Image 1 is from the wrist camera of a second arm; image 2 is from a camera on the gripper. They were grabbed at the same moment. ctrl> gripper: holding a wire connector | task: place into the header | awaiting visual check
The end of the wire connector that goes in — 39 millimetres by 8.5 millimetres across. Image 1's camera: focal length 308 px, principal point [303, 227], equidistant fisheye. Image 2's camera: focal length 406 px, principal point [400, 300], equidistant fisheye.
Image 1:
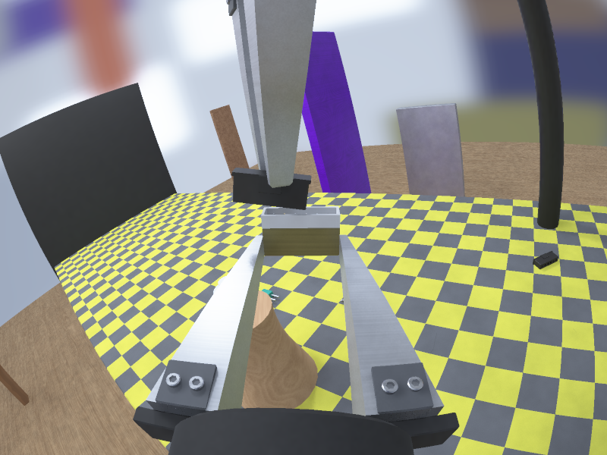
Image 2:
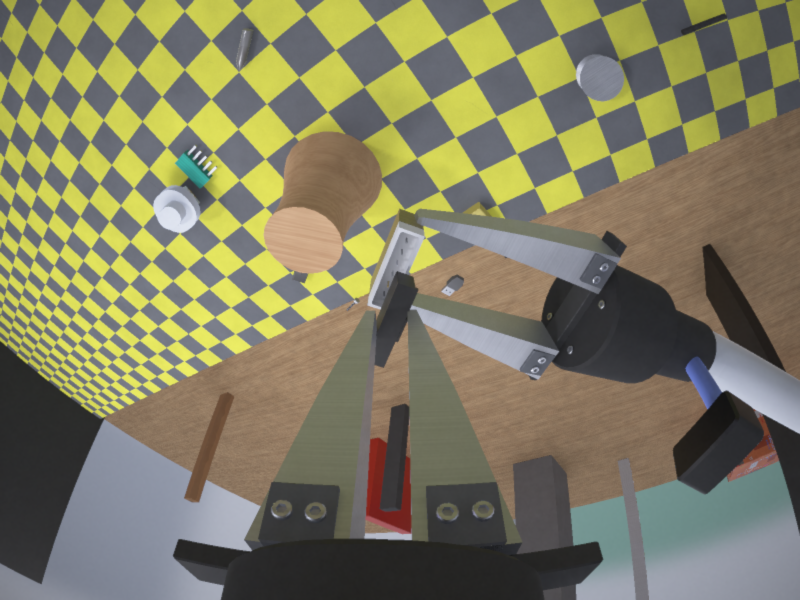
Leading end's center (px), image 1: [269, 203]
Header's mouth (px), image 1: [300, 210]
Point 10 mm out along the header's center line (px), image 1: [300, 193]
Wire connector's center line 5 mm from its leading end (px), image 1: [270, 194]
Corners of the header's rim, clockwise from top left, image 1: [266, 208], [336, 207], [337, 213], [263, 214]
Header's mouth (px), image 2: [394, 272]
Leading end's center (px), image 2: [389, 310]
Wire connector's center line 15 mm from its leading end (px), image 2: [390, 326]
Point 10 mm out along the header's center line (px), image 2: [394, 283]
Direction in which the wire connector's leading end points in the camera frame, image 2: [-0.04, -0.42, 0.91]
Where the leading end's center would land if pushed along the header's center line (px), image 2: [390, 303]
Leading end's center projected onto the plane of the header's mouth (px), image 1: [270, 213]
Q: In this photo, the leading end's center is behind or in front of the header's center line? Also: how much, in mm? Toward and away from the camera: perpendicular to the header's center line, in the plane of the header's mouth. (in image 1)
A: In front, 2.1 mm
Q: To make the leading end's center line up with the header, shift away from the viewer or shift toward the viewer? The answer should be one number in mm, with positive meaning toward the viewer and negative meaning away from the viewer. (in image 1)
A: -2.1
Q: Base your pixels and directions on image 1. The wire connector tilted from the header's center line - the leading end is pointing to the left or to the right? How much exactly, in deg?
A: Left, 8°
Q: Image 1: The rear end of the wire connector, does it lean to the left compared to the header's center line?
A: No
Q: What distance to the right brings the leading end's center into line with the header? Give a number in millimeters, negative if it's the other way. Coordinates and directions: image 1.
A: +16.5
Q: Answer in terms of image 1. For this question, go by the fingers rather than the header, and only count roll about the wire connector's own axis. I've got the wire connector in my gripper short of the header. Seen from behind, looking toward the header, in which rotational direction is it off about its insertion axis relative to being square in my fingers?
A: Clockwise
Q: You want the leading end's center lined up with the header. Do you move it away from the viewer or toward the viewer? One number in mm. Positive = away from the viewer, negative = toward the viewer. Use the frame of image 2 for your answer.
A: -16.6
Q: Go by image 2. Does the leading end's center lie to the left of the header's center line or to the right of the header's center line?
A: Left
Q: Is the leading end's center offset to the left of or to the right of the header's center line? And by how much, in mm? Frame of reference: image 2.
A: Left, 1.6 mm
